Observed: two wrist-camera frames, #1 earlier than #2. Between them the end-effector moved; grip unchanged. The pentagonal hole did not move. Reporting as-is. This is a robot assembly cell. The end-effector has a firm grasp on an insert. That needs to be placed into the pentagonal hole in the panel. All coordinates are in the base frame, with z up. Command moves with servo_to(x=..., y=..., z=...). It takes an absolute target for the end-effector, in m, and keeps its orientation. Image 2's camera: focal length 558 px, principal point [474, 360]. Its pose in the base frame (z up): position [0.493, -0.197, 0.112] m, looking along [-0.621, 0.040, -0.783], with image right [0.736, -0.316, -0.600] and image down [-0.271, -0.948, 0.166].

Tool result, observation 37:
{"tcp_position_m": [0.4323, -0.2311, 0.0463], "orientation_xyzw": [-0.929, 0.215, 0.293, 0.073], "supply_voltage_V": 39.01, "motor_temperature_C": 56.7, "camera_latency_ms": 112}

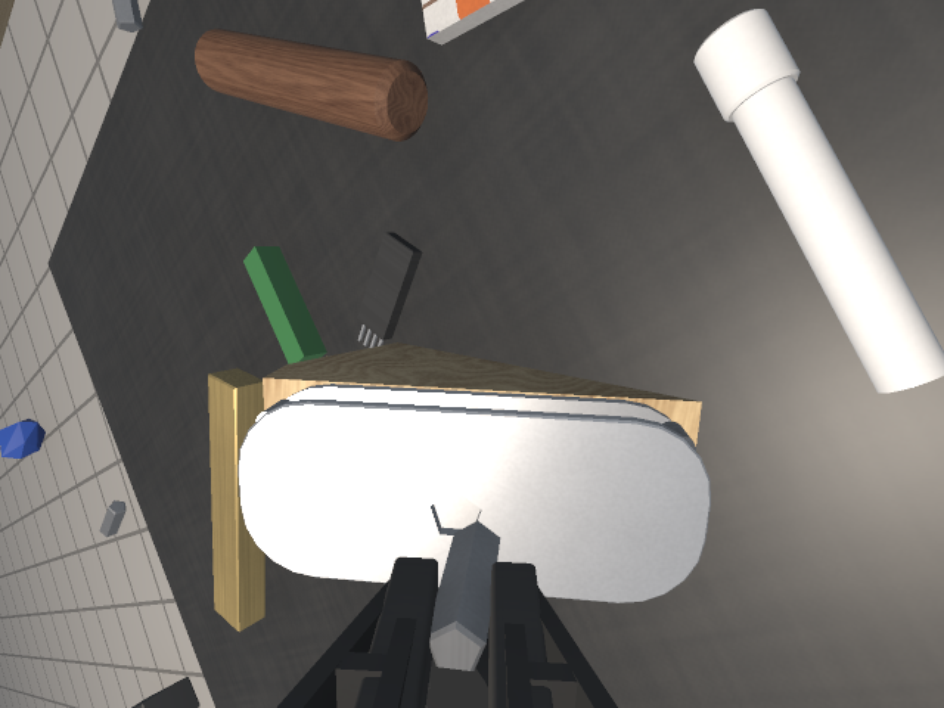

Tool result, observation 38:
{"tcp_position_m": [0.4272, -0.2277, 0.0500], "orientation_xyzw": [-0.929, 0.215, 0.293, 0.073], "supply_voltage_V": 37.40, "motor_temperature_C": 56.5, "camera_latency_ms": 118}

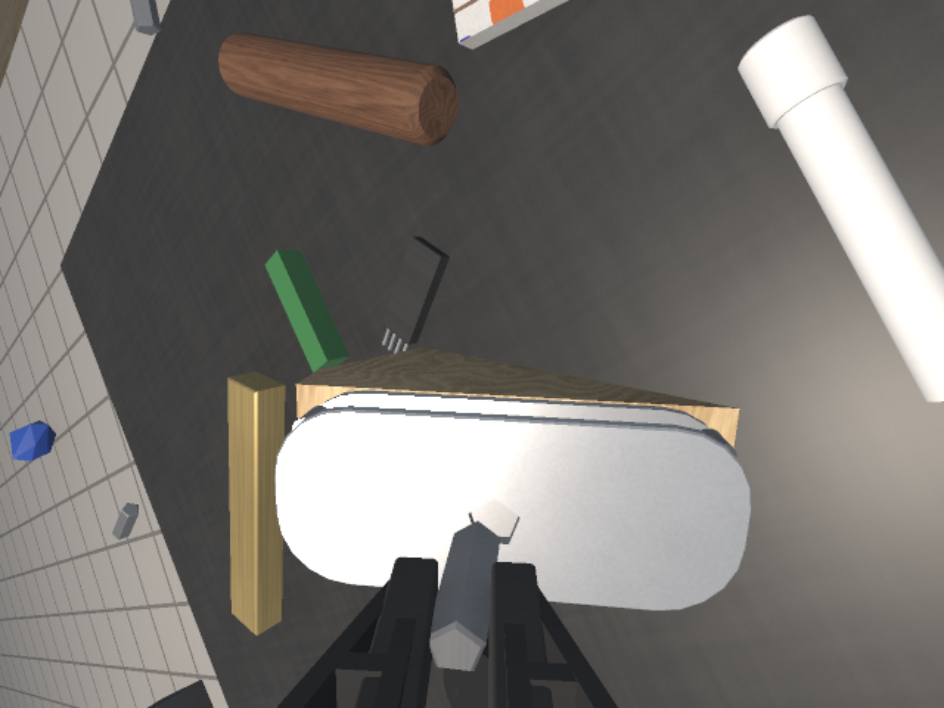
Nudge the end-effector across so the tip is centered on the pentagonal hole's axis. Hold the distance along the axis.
servo_to(x=0.4306, y=-0.2262, z=0.0485)
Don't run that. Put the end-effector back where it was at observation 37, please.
servo_to(x=0.4323, y=-0.2311, z=0.0463)
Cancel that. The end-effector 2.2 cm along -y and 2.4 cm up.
servo_to(x=0.4272, y=-0.2497, z=0.0740)
